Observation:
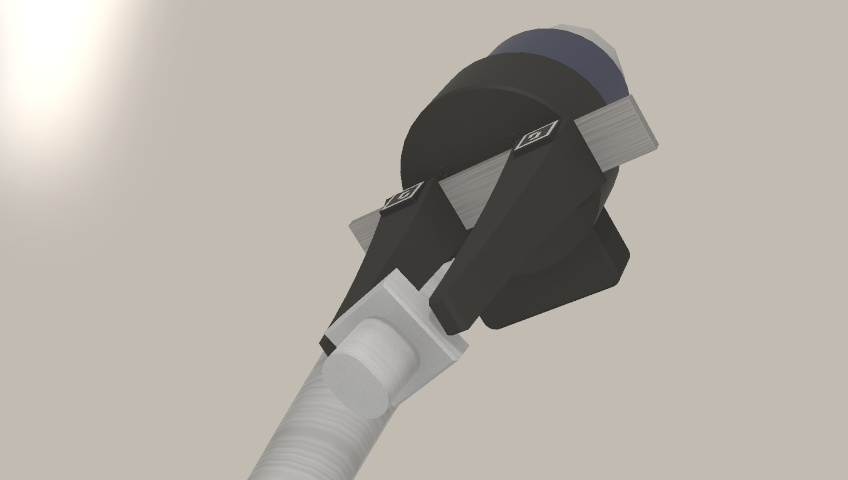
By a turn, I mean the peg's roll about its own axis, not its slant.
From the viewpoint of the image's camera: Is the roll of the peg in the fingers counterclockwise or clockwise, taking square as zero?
Counterclockwise
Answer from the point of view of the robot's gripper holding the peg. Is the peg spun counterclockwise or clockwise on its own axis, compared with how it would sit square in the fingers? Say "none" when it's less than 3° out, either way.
Clockwise
